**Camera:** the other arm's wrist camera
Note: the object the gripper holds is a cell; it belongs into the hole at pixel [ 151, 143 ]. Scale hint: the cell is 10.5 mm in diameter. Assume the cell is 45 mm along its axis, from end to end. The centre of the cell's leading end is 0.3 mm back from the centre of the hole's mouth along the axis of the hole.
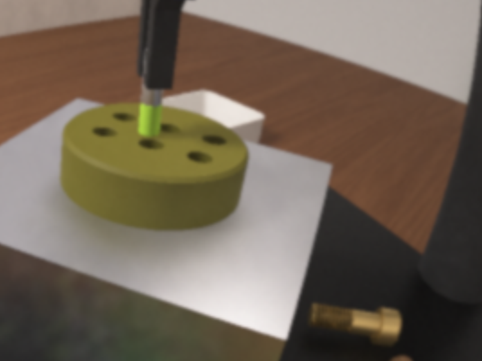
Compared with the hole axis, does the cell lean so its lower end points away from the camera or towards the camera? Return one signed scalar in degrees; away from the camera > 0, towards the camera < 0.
0.4

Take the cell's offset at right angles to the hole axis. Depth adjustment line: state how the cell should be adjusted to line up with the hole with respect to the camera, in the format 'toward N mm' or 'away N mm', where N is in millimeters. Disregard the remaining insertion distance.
toward 12.6 mm

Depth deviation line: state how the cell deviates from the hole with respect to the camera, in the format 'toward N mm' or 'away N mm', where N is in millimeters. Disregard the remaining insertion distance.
away 12.6 mm

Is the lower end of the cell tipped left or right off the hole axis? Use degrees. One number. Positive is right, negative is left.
2.0

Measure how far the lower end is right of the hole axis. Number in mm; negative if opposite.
-2.0

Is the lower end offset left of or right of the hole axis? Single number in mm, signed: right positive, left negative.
-2.0
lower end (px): (148, 132)
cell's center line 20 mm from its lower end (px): (152, 95)
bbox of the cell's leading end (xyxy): [139, 128, 158, 136]
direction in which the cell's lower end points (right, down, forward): [-0.07, 0.86, 0.50]
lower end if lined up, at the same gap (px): (151, 143)
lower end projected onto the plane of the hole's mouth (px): (148, 133)
